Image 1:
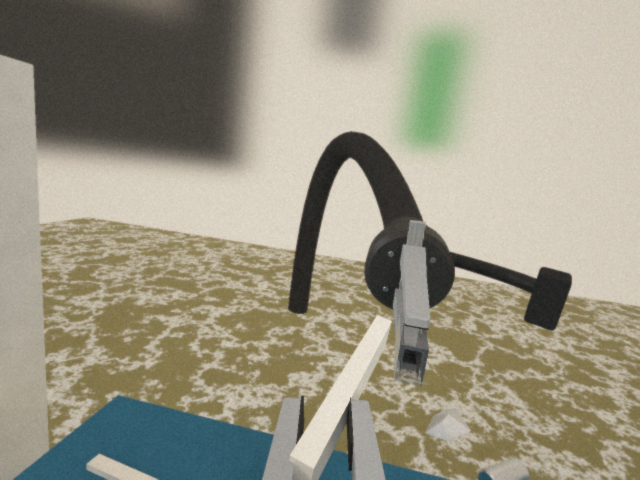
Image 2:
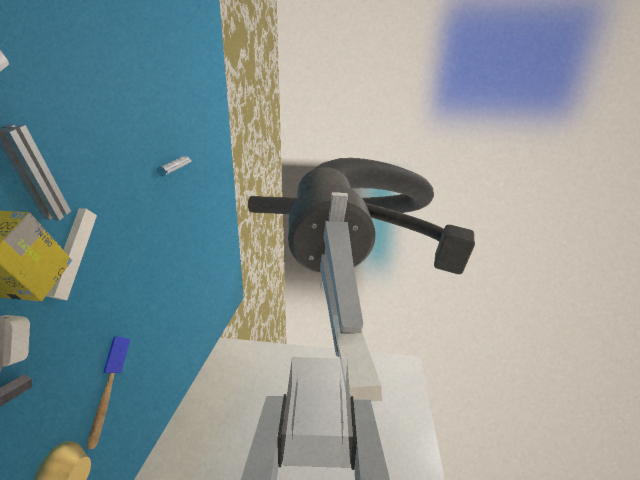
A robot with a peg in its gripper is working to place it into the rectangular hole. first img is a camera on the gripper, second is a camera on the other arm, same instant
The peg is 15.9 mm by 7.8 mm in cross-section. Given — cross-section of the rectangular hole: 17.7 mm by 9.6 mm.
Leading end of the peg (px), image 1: (381, 331)
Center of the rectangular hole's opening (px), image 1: (411, 365)
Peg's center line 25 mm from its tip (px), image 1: (365, 359)
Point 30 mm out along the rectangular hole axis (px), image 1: (413, 405)
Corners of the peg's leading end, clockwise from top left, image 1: (377, 315), (391, 321), (385, 346), (370, 340)
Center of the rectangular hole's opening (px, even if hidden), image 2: (319, 371)
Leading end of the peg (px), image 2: (364, 394)
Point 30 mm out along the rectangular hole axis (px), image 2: (320, 328)
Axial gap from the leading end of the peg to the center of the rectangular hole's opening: 6.6 mm
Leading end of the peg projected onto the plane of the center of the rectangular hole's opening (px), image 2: (366, 406)
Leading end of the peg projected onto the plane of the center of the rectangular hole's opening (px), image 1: (381, 324)
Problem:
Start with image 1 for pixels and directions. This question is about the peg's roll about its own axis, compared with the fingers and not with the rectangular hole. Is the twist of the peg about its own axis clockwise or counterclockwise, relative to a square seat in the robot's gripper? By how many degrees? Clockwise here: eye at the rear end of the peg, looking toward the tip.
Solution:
8.6 deg clockwise
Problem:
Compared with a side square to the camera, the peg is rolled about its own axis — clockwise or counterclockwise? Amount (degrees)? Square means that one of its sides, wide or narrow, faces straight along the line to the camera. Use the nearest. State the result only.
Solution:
11.9 deg counterclockwise
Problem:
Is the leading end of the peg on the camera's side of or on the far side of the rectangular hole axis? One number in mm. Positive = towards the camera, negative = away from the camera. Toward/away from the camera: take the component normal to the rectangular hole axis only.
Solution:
23.5
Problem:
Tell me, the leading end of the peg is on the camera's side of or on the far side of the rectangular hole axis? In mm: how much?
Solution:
23.5 mm to the camera's side
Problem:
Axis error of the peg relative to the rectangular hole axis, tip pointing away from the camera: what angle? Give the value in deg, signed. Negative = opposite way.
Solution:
-1.0
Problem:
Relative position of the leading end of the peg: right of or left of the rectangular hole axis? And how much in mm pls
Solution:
15.5 mm left
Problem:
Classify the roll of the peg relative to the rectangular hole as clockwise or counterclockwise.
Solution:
Clockwise
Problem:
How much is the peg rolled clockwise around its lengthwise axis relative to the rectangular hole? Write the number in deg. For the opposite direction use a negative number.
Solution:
5.0
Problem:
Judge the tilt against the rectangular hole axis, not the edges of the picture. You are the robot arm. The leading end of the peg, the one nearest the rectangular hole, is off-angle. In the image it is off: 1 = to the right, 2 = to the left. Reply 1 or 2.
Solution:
1
